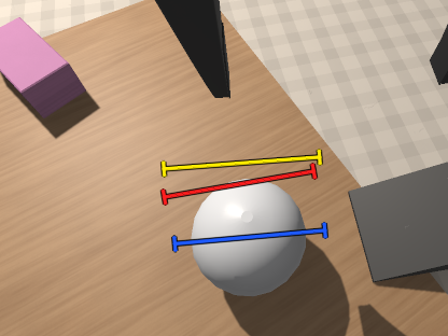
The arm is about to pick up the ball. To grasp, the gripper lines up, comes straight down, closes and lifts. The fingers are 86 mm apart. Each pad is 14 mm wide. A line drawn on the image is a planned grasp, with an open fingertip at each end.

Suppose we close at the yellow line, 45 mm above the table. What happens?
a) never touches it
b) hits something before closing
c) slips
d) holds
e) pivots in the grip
a
